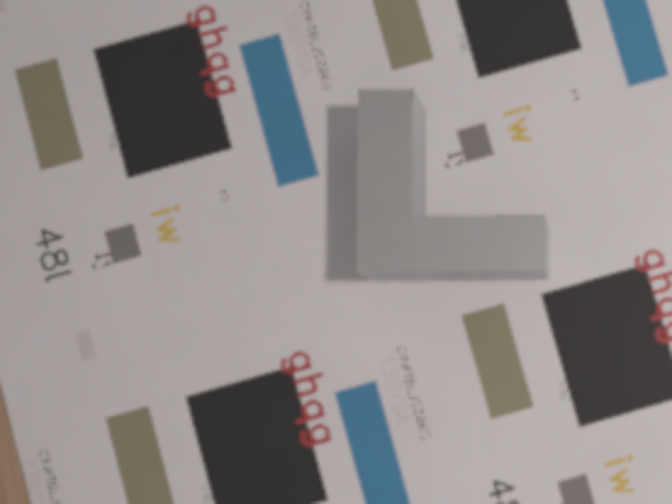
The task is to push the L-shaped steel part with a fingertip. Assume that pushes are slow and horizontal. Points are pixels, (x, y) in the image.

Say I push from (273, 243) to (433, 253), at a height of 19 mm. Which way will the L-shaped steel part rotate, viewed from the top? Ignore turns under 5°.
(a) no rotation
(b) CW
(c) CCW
c
